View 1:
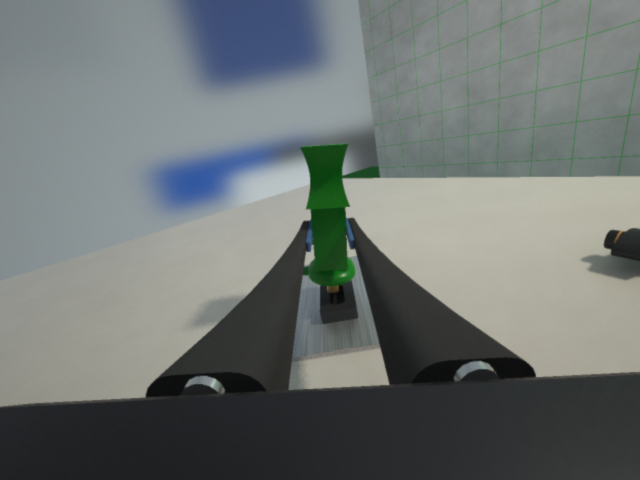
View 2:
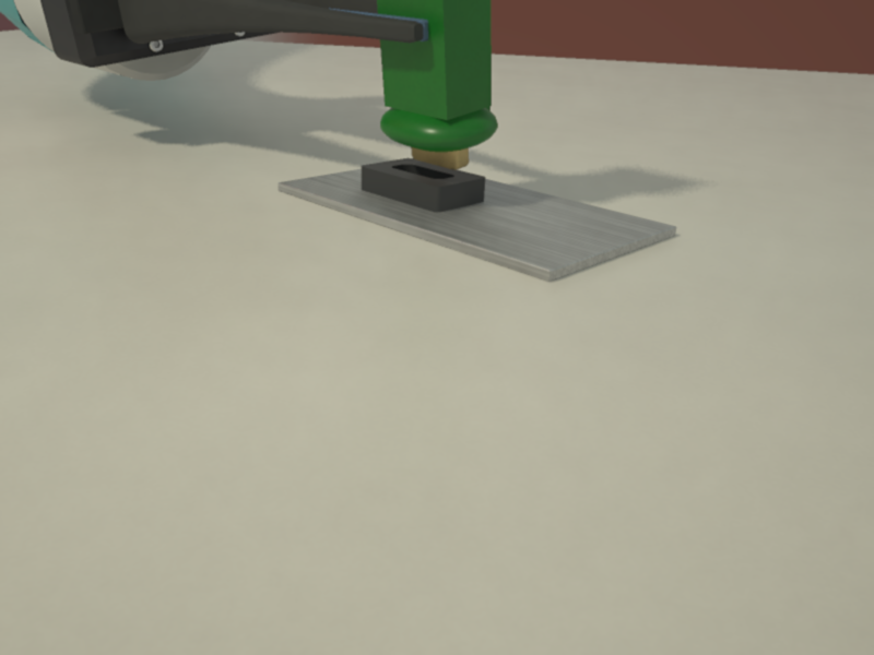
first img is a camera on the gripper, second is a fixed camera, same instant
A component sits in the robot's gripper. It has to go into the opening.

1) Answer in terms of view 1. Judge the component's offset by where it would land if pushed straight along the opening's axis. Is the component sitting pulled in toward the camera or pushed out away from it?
Pushed out away from the camera, 5.2 mm.
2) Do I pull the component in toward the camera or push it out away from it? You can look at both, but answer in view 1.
Pull it in toward the camera, 5.2 mm.
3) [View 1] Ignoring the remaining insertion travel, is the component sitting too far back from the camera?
Yes.
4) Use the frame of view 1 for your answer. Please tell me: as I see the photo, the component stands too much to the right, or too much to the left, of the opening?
Too much to the left
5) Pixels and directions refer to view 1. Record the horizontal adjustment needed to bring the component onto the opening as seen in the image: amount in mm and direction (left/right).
1.3 mm right
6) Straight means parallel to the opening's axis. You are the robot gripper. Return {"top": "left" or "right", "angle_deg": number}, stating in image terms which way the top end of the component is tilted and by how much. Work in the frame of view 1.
{"top": "right", "angle_deg": 8}
